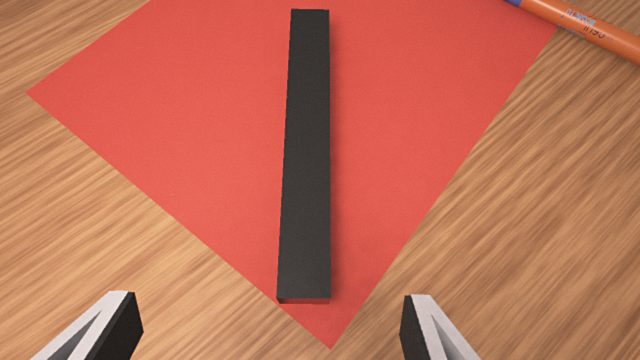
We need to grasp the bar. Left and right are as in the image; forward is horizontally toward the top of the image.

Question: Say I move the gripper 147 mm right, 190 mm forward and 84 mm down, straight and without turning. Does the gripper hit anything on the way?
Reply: No

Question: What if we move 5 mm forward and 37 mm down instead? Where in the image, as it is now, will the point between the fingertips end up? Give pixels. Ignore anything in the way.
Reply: (282, 308)

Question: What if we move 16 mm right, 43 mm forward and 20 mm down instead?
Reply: (330, 185)

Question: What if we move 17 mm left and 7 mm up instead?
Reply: (190, 310)

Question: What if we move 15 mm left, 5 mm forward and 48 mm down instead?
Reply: (241, 311)

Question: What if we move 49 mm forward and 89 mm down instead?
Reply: (293, 229)

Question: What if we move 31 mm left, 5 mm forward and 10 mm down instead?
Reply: (159, 296)
